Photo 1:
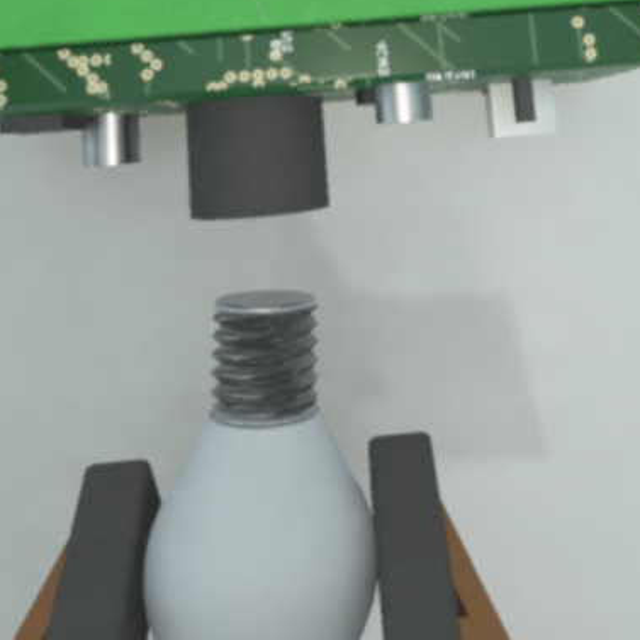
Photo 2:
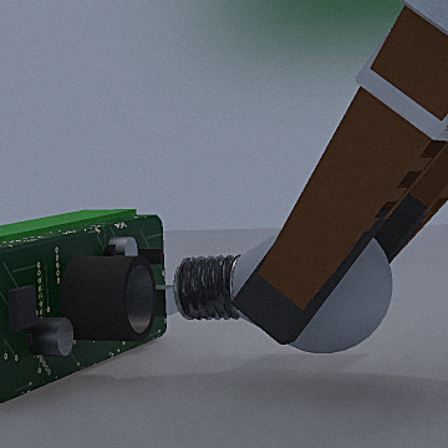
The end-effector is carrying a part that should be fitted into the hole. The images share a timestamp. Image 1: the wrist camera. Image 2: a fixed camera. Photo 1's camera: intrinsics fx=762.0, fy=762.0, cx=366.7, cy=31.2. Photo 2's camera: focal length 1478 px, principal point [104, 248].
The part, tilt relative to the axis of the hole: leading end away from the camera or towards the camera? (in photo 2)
Away
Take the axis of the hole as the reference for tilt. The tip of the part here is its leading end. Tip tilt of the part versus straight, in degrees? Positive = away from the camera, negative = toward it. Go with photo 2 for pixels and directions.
+4°
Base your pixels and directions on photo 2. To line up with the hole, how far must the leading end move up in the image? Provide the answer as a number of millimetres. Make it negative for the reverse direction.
-2
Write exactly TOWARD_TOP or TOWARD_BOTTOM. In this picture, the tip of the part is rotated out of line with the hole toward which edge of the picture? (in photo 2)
TOWARD_BOTTOM
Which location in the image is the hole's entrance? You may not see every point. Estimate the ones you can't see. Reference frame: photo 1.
[260, 211]
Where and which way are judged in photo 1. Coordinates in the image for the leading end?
[265, 297]
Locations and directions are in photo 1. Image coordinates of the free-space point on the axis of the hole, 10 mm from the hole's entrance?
[265, 287]
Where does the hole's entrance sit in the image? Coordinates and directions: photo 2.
[139, 298]
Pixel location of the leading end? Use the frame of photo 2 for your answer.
[186, 288]
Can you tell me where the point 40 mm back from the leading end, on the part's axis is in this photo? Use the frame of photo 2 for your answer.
[363, 283]
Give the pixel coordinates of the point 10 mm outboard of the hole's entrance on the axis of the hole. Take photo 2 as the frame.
[182, 299]
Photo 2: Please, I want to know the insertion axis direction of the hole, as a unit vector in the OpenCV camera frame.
[-0.91, 0.01, 0.41]
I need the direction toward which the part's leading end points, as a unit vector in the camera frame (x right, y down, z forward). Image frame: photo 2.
[-0.88, 0.04, 0.47]
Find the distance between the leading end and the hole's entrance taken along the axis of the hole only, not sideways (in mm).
11 mm
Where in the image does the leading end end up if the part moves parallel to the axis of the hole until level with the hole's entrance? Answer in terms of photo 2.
[140, 288]
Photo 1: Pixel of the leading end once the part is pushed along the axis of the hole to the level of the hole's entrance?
[260, 212]
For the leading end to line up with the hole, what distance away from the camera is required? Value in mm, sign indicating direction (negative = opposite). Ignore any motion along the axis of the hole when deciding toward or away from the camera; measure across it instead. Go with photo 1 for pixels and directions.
2
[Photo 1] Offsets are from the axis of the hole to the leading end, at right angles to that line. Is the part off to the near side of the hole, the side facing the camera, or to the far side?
near
